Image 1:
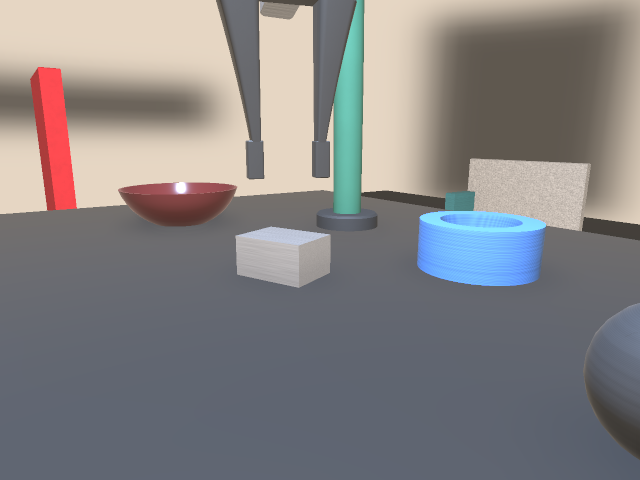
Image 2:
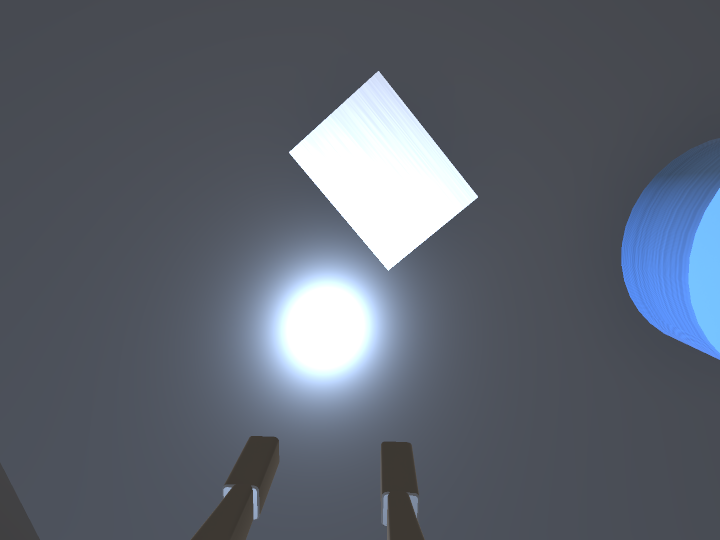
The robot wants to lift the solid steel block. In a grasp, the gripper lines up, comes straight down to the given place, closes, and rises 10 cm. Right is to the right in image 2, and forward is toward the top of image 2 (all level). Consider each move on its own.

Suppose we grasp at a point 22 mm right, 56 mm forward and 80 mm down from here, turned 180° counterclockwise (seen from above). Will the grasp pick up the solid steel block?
No

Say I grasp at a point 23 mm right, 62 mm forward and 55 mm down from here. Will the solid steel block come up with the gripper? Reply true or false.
false
